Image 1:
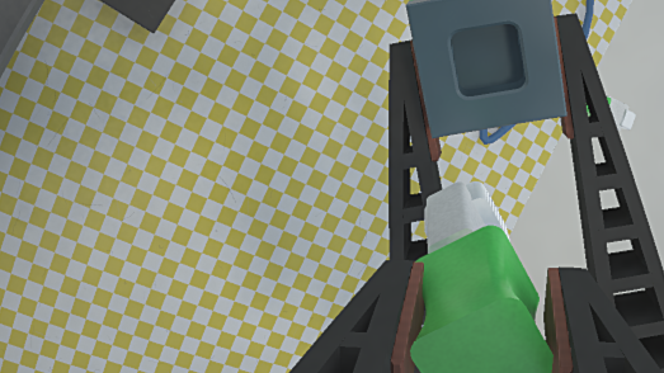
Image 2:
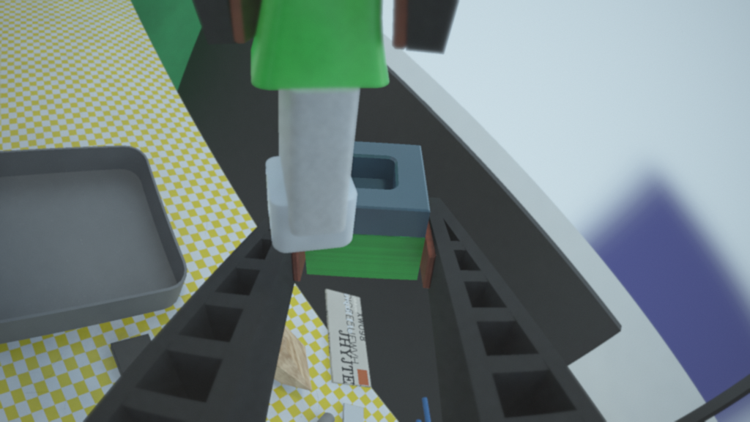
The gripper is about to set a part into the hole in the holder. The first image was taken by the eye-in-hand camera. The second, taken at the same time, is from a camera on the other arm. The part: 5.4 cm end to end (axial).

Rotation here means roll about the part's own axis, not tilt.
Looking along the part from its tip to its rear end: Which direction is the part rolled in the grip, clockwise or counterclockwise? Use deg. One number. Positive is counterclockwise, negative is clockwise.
-28.9
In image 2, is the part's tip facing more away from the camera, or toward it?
away
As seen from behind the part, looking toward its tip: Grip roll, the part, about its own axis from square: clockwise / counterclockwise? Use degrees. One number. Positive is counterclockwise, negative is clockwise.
28.9
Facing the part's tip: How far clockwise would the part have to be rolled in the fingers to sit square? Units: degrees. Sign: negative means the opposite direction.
-28.9
